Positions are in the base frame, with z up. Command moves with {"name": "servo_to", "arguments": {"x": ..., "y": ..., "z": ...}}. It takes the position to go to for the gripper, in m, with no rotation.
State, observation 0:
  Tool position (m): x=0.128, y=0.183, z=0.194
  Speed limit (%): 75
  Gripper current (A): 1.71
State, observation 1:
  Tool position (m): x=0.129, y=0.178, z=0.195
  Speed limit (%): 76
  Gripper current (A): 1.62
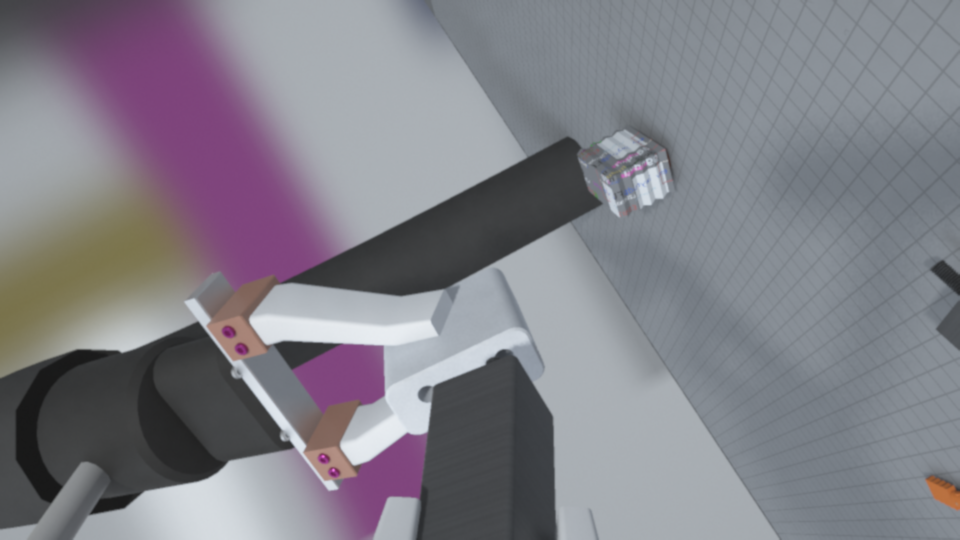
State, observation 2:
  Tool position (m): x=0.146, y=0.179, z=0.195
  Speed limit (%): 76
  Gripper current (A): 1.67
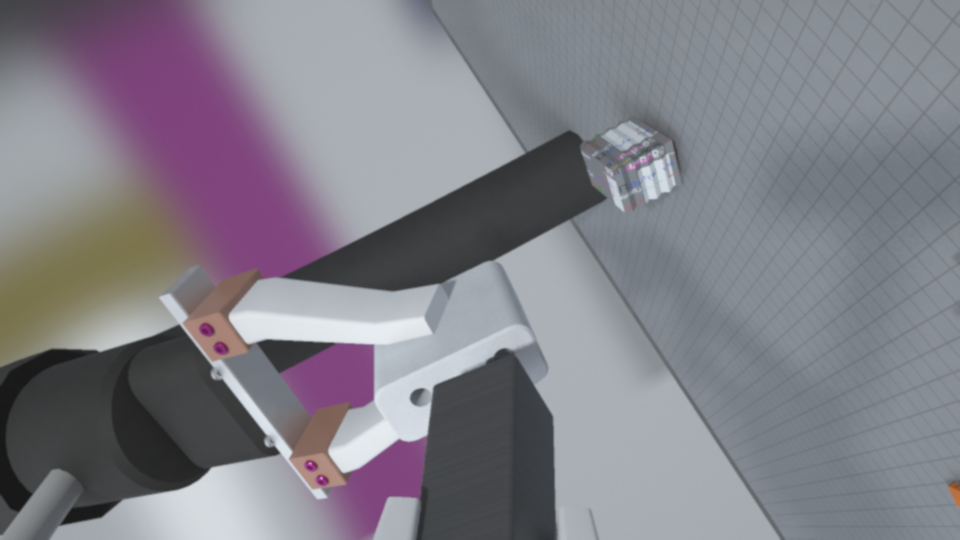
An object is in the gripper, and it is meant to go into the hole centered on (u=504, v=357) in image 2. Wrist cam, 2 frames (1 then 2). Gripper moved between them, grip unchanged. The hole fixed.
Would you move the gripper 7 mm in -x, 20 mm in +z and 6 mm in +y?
{"name": "servo_to", "arguments": {"x": 0.139, "y": 0.185, "z": 0.215}}
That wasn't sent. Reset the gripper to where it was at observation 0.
{"name": "servo_to", "arguments": {"x": 0.128, "y": 0.183, "z": 0.194}}
